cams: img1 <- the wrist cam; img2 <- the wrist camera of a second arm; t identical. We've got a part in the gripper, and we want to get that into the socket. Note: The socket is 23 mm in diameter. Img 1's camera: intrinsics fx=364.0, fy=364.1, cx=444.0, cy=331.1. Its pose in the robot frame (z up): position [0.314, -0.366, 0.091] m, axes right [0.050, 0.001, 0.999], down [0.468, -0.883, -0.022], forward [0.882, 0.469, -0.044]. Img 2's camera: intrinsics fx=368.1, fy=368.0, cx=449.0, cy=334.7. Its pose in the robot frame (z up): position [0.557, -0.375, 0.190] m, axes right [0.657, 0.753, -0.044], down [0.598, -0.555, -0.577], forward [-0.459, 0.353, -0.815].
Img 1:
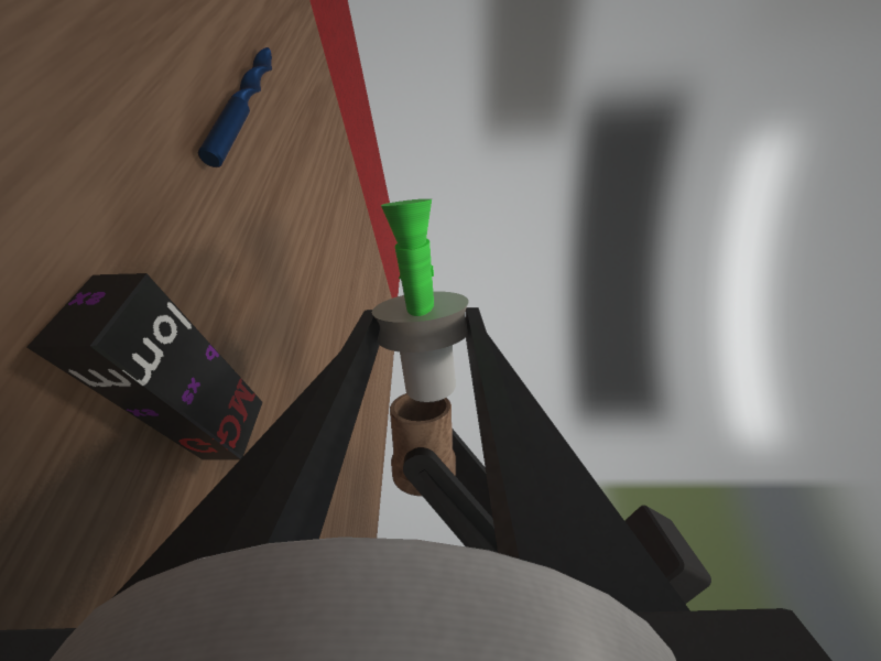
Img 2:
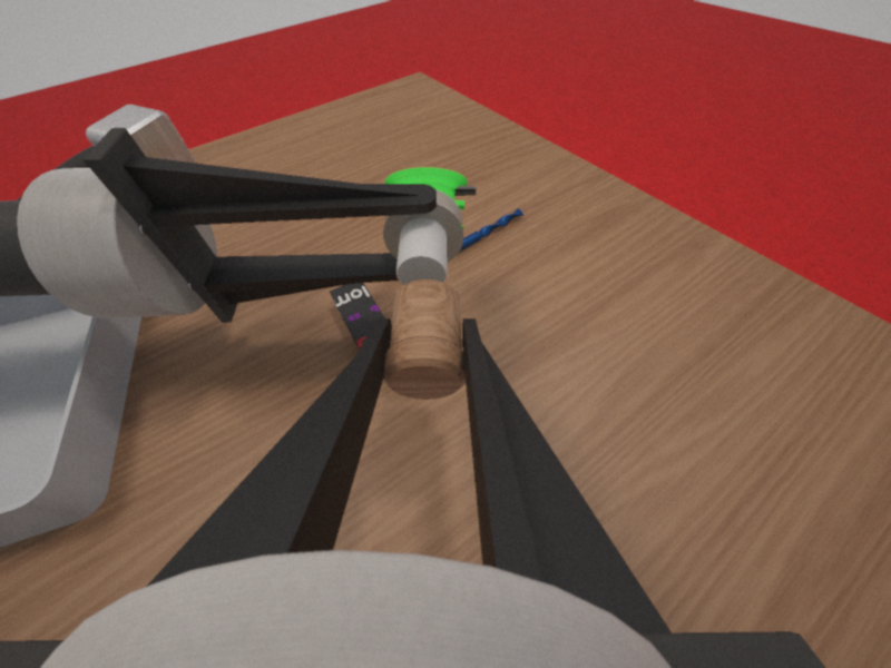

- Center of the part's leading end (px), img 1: (431, 388)
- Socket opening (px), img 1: (420, 405)
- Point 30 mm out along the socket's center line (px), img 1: (417, 343)
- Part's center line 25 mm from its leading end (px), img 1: (424, 334)
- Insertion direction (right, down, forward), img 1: [0.02, 0.93, 0.36]
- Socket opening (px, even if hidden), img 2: (427, 301)
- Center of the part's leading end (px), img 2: (421, 275)
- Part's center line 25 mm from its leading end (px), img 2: (423, 239)
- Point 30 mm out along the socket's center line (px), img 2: (429, 251)
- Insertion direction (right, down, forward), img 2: [0.01, 0.83, -0.56]
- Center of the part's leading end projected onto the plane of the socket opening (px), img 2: (420, 293)
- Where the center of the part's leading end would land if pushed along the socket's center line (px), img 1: (431, 408)
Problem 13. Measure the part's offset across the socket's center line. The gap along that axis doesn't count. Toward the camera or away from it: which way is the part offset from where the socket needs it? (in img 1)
Toward
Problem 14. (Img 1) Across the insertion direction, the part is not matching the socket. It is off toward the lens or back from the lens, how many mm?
Toward the lens, 2.8 mm.
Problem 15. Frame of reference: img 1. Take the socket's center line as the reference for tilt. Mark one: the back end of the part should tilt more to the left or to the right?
right
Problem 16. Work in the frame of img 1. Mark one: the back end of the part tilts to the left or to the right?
left
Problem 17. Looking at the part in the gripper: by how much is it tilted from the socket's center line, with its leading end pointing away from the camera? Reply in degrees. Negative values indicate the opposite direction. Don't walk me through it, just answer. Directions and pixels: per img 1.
0
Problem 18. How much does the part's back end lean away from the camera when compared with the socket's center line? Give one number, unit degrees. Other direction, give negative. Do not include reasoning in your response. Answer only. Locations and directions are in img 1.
0
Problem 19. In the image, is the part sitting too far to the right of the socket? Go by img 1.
Yes
